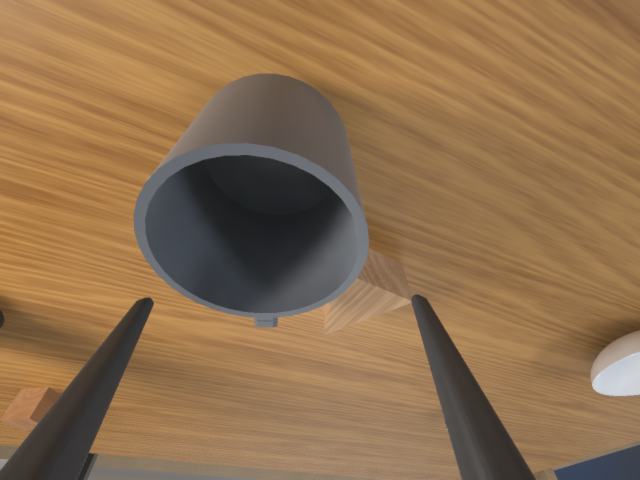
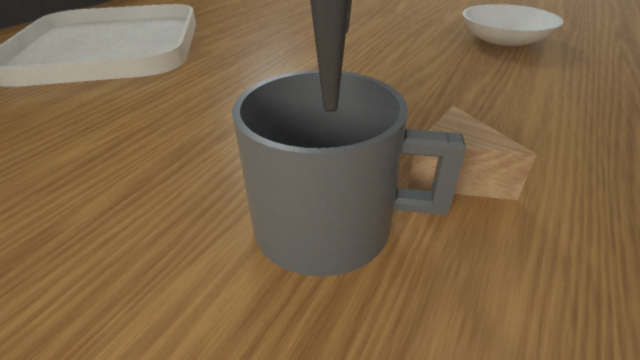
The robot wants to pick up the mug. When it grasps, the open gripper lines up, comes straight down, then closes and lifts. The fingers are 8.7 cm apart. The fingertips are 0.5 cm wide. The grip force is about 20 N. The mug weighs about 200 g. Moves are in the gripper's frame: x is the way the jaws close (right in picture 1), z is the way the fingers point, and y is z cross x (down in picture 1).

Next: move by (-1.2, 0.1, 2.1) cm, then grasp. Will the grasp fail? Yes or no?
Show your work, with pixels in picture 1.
Open fingertips: (143, 260) and (368, 258)
Their height above the table: 7.1 cm
Way in: clear.
The fingers overlap it by 0.5 cm from their tips.
Width at the pads: 7.7 cm
Once gripped, the pads press on it about 10° from head-on.
Weight: about 200 g
Center of mass: (268, 196), 0.3 cm horizontally from the middle of where it's gripped
The pads can hold that.
Answer: No
